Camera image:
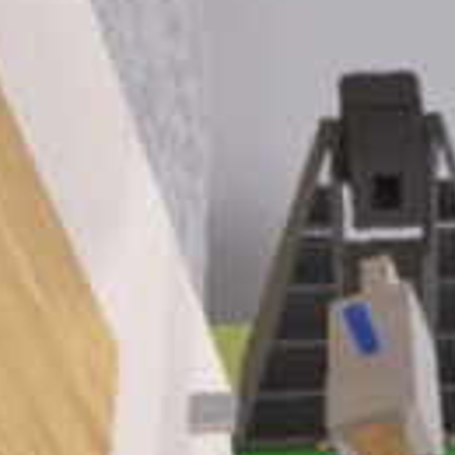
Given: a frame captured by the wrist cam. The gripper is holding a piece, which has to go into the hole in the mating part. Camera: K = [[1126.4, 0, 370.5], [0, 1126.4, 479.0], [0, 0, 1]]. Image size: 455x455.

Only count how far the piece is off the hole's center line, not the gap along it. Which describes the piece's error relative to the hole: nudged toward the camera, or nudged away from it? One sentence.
It's nudged away from the camera.
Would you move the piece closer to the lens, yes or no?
Yes
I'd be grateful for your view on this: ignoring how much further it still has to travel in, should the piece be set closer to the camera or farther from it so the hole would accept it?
closer
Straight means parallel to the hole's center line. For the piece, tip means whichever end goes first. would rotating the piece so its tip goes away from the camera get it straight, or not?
no
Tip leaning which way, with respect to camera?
Away from the camera.
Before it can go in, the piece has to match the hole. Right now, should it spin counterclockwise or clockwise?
clockwise
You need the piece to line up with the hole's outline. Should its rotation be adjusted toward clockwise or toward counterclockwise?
It should be adjusted toward clockwise.
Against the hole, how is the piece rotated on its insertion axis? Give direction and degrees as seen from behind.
Anticlockwise 18°
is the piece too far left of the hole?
yes
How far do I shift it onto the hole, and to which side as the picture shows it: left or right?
2.7 mm to the right
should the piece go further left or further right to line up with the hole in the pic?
further right
